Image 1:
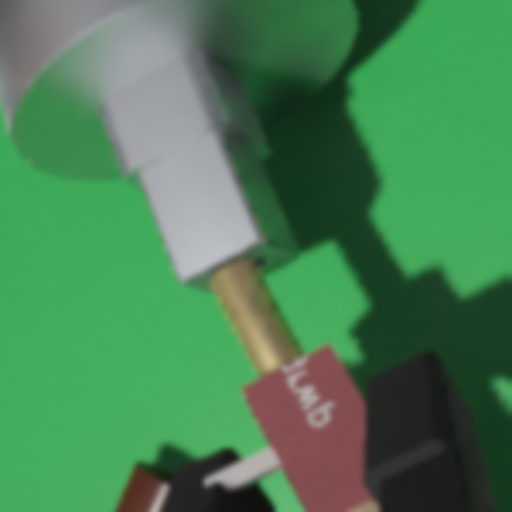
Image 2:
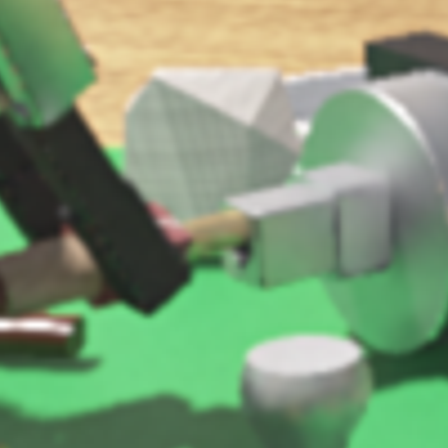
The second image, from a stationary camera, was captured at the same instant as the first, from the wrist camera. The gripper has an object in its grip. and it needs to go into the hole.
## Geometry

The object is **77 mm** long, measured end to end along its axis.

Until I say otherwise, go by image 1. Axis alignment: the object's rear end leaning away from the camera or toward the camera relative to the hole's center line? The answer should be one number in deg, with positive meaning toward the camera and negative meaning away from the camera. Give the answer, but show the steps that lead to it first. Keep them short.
If it were straight, the object would be seen about 74° from end-on
It's seen about 72° from end-on
Its rear end leans 74 - 72 = 2° toward the camera, so its leading end points away from the camera
=> 2
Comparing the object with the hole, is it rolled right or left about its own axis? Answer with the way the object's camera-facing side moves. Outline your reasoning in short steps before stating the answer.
Across its leading end, its midline runs from [209, 282] to [254, 260]
Matched to the hole, that would run from [211, 284] to [252, 258]
So it's rolled about 21° right
=> right
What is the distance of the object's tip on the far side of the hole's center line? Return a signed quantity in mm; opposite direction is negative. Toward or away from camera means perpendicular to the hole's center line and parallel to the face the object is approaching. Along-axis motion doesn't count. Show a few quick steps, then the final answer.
Image 1: leading end at [232, 271], hole at [243, 271]
Image 2: leading end at [237, 226], hole at [241, 245]
Let g be the gap along the axis, d the offset away from image 1's camera, and s the offset to the right in image 1
s ≈ -1.4 mm
In image 1 it looks -0.6 mm out along the axis: 0.96 g + 0.28 d = -0.6
In image 2 it looks -3.7 mm across the axis (down is positive): 0.79 d + 0.61 s = -3.7
Solving: g = 0.4 mm, d = -3.6 mm
=> -3.6
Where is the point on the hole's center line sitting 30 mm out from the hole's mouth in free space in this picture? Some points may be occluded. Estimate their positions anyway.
[330, 470]
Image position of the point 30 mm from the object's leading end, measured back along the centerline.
[337, 467]
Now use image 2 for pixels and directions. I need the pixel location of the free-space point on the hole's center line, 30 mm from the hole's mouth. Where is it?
[103, 277]
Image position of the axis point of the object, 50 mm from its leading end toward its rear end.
[14, 284]
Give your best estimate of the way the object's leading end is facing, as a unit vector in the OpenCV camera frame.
[0.68, -0.17, 0.72]
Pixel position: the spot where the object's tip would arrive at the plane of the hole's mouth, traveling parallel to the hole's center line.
[239, 226]
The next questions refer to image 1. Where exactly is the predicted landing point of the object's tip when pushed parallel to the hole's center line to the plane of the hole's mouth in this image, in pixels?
[231, 268]
